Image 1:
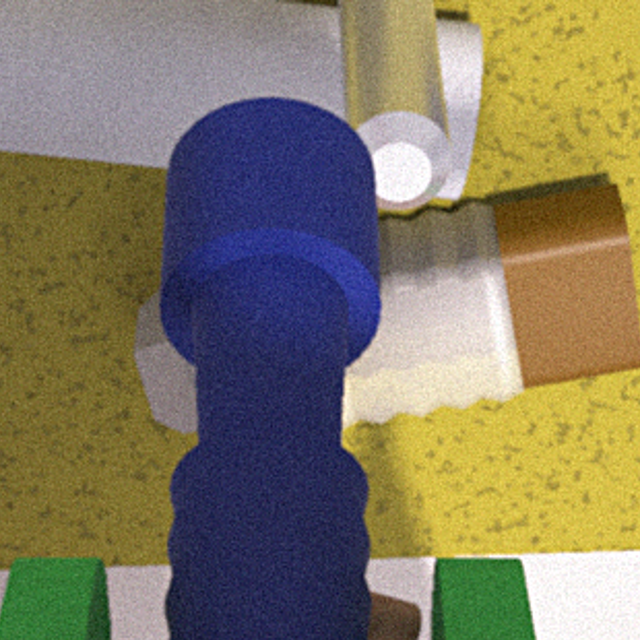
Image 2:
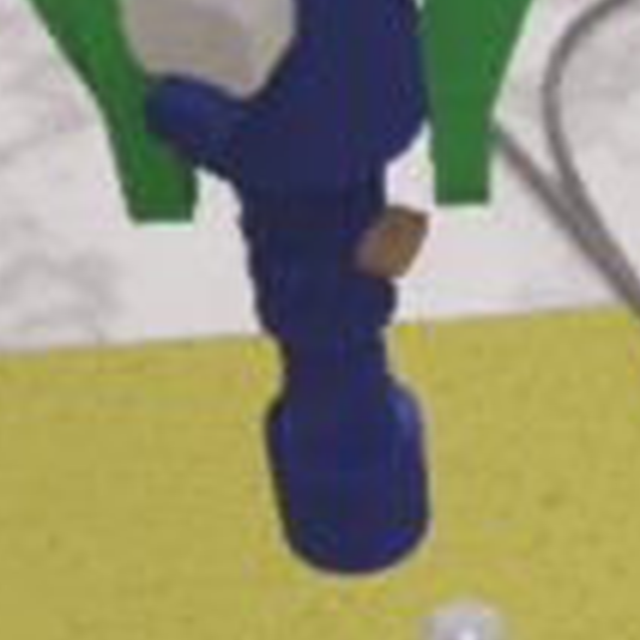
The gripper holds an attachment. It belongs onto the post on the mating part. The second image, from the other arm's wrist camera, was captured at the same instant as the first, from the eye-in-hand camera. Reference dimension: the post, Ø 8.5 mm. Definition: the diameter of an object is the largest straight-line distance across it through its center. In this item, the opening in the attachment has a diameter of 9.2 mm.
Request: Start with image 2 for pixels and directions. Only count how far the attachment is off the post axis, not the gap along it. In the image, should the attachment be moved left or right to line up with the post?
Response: Right
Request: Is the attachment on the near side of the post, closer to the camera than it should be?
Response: No
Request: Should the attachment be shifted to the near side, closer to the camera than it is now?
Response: Yes
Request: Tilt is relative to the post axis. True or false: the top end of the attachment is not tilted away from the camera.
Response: True
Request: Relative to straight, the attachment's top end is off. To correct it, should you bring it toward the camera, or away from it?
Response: away
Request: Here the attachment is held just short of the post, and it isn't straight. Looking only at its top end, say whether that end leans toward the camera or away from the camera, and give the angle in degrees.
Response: Toward the camera, 12°
